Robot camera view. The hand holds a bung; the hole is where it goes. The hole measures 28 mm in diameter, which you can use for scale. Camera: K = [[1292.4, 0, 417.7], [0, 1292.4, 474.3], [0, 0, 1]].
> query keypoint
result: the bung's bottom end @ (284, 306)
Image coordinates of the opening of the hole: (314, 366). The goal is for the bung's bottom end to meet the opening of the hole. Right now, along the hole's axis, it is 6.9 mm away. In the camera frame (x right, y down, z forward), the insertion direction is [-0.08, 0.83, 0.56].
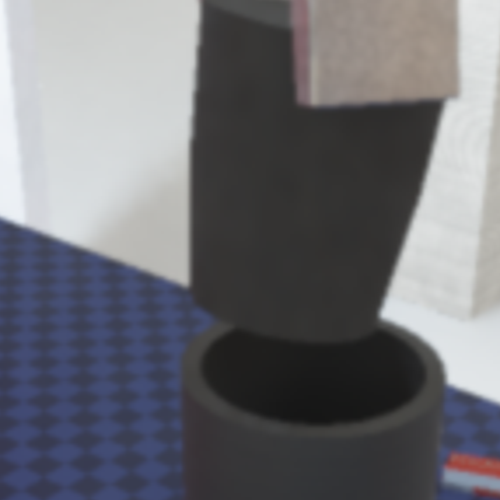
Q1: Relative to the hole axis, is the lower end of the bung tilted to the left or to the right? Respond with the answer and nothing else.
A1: left

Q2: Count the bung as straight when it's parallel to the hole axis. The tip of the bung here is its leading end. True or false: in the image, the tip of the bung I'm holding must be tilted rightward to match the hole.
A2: True

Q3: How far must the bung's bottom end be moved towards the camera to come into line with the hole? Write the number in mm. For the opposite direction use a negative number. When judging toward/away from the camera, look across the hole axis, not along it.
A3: 2.2

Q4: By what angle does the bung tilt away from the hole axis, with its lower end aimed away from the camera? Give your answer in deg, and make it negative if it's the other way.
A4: -8

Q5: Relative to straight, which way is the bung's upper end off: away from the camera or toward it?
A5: Its upper end is off away from the camera.

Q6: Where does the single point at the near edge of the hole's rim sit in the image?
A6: (314, 426)

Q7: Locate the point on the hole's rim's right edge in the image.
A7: (426, 370)

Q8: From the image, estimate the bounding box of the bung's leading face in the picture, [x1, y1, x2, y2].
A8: [189, 274, 377, 342]

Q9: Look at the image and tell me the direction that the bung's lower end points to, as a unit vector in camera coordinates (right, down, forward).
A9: [-0.20, 0.89, 0.42]

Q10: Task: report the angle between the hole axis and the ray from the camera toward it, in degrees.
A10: 61

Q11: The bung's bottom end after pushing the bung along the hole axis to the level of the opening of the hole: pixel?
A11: (283, 356)

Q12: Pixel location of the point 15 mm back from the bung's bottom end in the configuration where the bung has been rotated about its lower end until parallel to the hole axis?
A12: (287, 189)
